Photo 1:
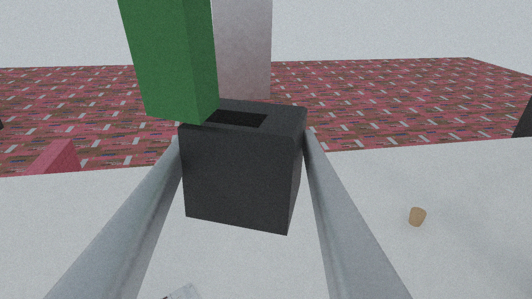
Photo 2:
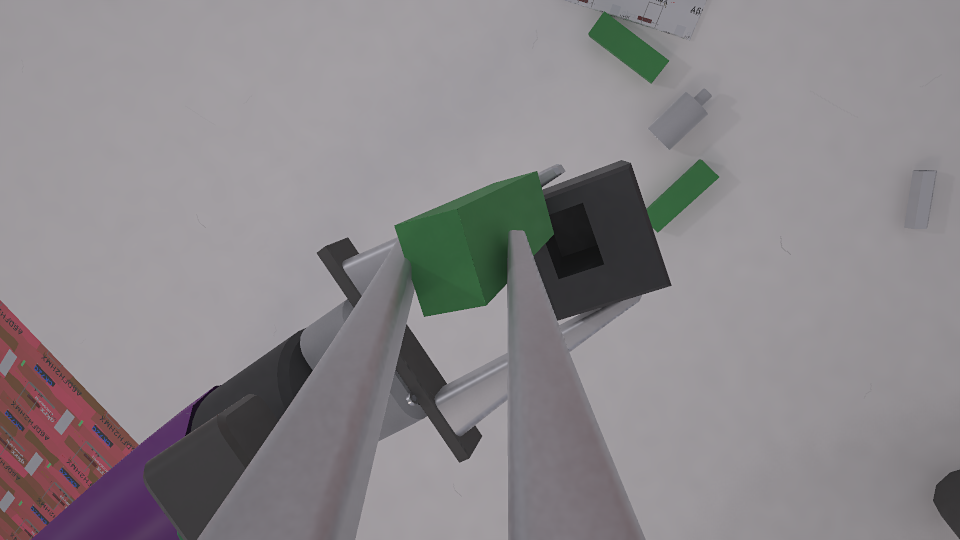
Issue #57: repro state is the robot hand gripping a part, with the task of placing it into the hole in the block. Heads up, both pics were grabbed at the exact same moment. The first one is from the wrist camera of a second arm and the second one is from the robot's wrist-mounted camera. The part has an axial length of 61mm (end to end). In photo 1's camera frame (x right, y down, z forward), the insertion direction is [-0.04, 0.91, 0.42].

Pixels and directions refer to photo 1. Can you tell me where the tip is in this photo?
[184, 110]

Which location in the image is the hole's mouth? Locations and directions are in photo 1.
[236, 117]

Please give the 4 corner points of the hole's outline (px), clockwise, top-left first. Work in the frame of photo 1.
[201, 121], [217, 109], [268, 114], [258, 127]

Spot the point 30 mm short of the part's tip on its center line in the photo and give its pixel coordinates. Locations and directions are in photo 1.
[167, 8]

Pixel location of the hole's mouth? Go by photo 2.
[570, 241]

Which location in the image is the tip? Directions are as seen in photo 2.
[523, 208]

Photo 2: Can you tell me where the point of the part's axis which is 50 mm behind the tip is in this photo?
[460, 251]

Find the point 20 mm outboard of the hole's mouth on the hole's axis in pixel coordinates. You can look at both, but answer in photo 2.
[569, 254]

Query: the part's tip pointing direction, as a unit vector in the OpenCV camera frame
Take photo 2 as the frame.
[0.33, -0.28, 0.90]

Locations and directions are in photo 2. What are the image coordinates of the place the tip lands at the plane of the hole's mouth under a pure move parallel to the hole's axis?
[524, 207]

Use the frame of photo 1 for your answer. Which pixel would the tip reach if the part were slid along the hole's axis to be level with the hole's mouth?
[185, 121]

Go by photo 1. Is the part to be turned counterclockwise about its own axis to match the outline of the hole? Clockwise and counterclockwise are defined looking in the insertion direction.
yes

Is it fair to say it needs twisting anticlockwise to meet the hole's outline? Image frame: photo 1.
Yes

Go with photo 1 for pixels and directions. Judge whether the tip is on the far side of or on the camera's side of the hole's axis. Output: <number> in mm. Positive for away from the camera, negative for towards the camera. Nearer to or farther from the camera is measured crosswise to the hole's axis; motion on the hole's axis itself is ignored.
-2.6

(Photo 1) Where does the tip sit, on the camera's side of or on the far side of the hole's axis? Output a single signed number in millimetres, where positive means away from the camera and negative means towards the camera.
-2.6

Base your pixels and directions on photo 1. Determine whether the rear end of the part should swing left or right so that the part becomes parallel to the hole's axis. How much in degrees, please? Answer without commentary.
right, 3.7 degrees

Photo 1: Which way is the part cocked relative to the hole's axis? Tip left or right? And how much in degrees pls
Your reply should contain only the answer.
right, 3.7 degrees

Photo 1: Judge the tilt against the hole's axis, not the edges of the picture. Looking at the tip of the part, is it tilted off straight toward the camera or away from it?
Away

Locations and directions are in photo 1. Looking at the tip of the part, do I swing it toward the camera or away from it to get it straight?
Toward

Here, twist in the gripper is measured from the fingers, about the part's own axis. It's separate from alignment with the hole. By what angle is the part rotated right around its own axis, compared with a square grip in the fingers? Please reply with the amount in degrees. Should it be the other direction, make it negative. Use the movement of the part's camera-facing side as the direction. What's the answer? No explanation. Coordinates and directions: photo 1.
18.1

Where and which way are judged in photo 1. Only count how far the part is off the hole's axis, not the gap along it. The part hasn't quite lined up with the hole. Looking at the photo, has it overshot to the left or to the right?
It has overshot to the left.

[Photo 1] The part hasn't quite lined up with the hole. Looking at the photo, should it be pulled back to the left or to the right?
It should be pulled back to the right.
